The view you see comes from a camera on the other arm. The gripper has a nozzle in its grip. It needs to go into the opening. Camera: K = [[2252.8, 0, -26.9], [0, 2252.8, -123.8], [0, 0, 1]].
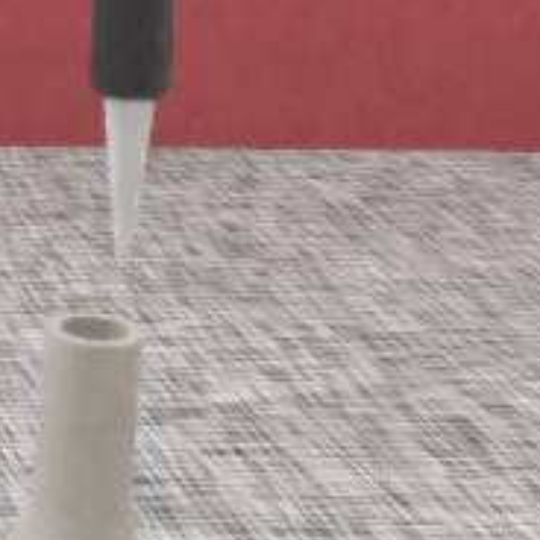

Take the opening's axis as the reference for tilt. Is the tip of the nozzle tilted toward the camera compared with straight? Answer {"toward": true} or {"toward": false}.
{"toward": true}
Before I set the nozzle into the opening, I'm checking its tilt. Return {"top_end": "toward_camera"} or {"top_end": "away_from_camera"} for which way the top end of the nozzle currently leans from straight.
{"top_end": "away_from_camera"}
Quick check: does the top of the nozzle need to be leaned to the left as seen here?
No.
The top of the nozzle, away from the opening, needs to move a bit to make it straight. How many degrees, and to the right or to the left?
2° to the right
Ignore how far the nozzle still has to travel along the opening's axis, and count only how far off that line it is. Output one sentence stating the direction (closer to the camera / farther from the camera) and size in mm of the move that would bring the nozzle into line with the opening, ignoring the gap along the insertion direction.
Move it 6.4 mm farther from the camera.
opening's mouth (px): x=94, y=328
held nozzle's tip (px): x=122, y=266
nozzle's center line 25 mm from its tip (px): x=131, y=57
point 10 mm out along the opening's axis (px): x=101, y=249
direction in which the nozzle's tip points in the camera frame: [-0.04, 1.00, 0.07]
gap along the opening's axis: 10.2 mm
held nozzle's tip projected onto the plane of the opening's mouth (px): x=115, y=349
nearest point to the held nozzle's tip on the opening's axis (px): x=101, y=247
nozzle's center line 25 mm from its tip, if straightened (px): x=140, y=60
